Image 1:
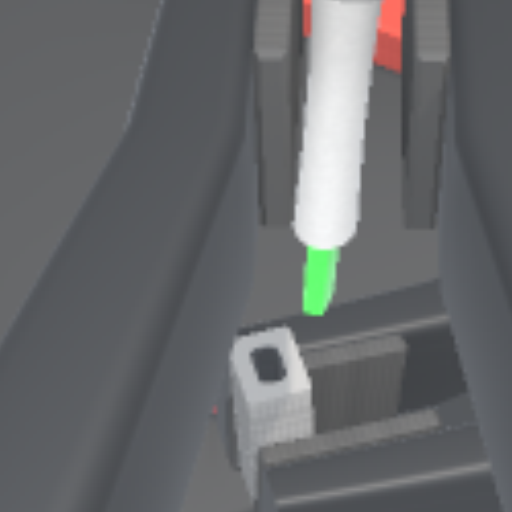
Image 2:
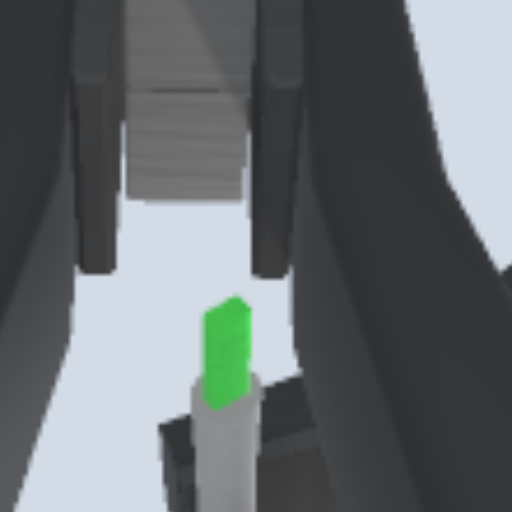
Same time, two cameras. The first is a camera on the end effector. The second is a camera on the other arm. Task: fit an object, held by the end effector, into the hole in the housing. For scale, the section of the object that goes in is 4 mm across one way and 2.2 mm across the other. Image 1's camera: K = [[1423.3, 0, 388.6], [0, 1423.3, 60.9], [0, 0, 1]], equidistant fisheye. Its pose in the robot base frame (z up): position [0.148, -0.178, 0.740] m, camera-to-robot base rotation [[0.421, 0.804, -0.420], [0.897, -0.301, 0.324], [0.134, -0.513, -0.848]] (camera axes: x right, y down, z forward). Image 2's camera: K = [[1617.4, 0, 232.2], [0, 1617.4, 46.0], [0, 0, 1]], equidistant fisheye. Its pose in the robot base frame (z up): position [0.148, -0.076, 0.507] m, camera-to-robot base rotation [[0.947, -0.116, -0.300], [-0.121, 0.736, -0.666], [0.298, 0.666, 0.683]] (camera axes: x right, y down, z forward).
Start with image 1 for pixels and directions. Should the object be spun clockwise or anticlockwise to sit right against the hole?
anticlockwise

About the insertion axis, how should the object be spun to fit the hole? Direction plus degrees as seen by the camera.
CCW 36.9°

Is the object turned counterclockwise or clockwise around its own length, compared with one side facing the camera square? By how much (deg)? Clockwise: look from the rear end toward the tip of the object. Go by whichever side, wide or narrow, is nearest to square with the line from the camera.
Can't tell exactly from this view: somewhere between 20.0° clockwise and 12.0° counterclockwise. I'd look again from closer, or from another side.

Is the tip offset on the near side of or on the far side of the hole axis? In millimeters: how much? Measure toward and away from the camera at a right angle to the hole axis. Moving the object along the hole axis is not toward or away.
near side, 2 mm

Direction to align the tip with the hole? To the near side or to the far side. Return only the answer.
far side

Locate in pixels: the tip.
(318, 300)

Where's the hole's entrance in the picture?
(268, 364)

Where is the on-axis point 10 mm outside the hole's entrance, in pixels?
(264, 304)

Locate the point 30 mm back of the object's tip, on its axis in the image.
(340, 71)

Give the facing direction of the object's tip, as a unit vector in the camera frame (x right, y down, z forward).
[-0.10, 0.75, 0.65]

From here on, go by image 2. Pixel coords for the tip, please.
(226, 312)

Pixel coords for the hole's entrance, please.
(185, 166)

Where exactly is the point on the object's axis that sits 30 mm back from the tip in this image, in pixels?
(226, 505)

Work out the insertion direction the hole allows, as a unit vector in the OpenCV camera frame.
[0.04, -0.69, -0.72]

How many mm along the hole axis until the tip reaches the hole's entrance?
13 mm

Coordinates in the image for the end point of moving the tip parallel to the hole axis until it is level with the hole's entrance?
(232, 214)

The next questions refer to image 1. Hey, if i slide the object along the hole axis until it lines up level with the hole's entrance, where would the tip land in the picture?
(320, 379)
